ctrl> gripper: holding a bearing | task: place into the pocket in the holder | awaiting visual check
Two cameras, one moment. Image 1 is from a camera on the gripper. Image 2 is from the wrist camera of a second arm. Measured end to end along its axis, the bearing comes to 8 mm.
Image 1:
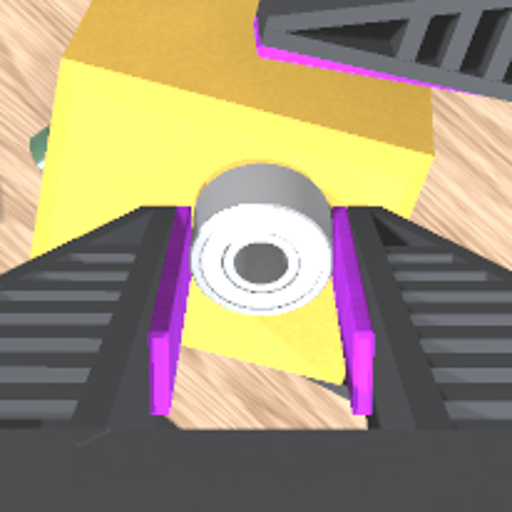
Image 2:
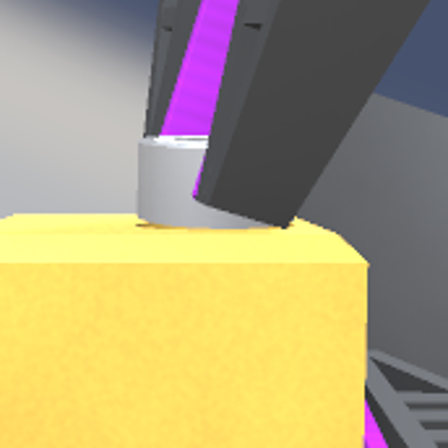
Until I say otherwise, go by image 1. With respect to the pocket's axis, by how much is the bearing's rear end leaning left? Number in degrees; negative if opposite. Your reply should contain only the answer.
-5.0

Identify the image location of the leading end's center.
(262, 220)

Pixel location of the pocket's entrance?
(263, 216)

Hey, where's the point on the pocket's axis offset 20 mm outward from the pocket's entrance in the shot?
(243, 329)

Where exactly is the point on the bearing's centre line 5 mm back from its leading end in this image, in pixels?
(261, 246)

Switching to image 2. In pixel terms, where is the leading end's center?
(215, 217)

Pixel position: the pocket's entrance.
(214, 225)

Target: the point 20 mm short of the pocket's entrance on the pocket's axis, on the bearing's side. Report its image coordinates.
(216, 32)

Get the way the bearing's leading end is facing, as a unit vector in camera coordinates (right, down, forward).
[-0.01, 0.98, 0.21]

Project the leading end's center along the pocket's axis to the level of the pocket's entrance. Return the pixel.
(214, 225)

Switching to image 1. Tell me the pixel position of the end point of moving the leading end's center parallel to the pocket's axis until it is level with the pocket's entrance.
(262, 216)
